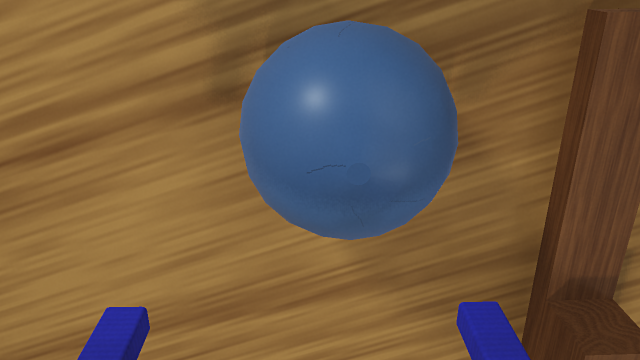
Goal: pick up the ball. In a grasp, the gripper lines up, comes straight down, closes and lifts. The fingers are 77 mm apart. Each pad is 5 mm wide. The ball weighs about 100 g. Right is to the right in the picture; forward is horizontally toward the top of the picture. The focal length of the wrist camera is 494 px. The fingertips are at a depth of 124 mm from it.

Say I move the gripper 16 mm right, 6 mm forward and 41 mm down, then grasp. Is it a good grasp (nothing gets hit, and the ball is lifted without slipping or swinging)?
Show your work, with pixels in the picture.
Open fingertips: (234, 217) and (473, 215)
Their height above the table: 46 mm
Way in: clear.
The fingers overlap it by 15 mm from their tips.
They meet a corner or a slope.
That's too steep for friction to hold.
Answer: No.
